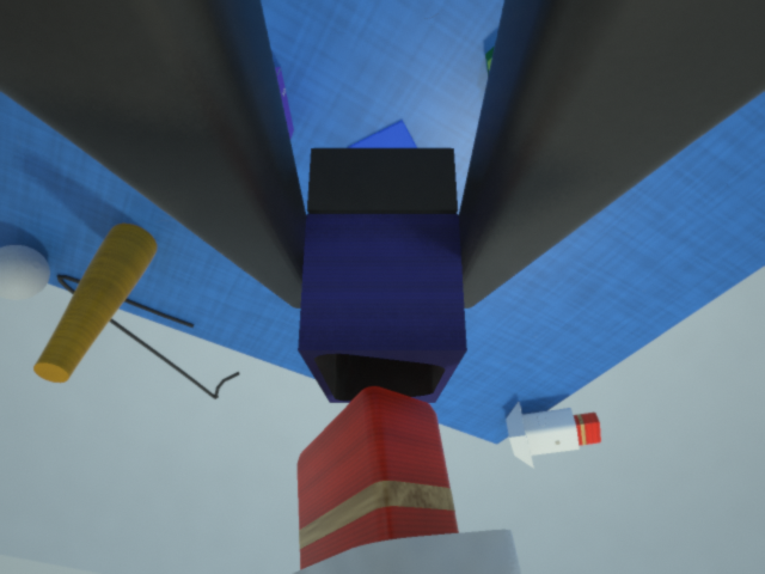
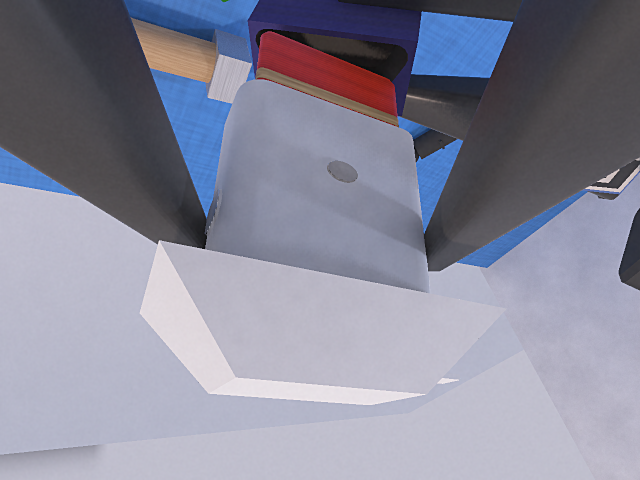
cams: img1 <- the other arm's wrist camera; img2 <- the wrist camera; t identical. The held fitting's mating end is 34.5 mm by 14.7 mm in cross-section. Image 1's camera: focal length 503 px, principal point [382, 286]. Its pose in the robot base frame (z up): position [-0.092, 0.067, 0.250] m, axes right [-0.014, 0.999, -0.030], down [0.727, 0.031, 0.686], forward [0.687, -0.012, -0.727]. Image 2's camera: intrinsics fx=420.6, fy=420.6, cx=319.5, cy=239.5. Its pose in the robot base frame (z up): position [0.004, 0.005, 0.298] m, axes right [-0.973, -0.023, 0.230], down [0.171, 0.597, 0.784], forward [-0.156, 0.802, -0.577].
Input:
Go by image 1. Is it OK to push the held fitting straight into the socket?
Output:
No. Tilt the held fitting's tail end 7.0° left and 10.8° farther from the camera, pivoting on its leading end. Roll it 24.7° counterclockwise, as seen from its tail end. Shift the held fitting 2.4 mm right. Then push it straight in.
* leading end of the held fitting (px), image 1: [367, 426]
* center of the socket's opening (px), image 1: [382, 382]
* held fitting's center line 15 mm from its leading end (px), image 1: [378, 527]
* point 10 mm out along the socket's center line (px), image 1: [382, 445]
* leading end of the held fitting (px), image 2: [321, 78]
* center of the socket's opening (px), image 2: [329, 71]
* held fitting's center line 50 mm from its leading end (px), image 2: [317, 263]
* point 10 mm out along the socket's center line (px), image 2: [322, 94]
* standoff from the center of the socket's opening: 7.0 mm
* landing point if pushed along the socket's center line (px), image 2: [326, 62]
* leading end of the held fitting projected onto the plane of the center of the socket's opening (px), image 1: [367, 383]
